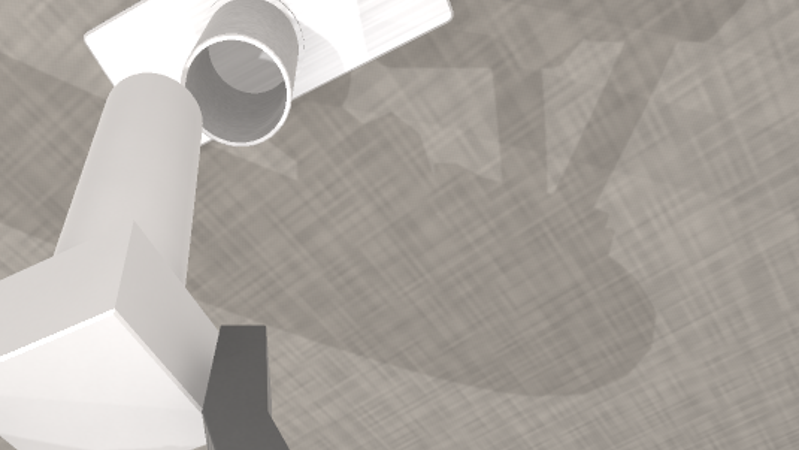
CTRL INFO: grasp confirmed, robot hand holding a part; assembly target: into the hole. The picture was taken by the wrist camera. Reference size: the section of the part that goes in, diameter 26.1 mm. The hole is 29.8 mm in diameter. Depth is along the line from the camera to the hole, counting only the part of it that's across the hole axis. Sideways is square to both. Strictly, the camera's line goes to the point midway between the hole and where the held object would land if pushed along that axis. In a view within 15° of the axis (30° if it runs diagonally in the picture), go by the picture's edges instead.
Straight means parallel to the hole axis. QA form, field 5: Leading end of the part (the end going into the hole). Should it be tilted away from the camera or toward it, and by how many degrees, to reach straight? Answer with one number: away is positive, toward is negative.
3°
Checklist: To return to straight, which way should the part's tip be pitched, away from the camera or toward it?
The tip should be pitched 3° away from the camera.
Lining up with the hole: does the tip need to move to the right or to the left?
right
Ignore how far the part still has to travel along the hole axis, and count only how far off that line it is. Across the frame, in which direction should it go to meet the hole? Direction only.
right
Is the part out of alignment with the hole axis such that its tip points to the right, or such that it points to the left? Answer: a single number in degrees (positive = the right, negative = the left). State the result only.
-7
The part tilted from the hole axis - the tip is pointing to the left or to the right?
left
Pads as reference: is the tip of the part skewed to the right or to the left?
left
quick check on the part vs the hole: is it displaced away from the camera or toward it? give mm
away from the camera, 11.3 mm
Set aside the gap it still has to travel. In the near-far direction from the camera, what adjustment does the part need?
Move it nearer the camera.
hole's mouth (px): (236, 93)
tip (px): (154, 120)
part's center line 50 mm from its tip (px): (132, 220)
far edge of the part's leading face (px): (137, 158)
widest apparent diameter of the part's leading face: 101 px
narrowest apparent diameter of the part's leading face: 87 px
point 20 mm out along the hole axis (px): (228, 117)
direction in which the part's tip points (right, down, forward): [-0.09, -0.69, 0.72]
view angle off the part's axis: 26°
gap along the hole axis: 19.1 mm
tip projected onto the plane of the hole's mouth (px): (167, 97)
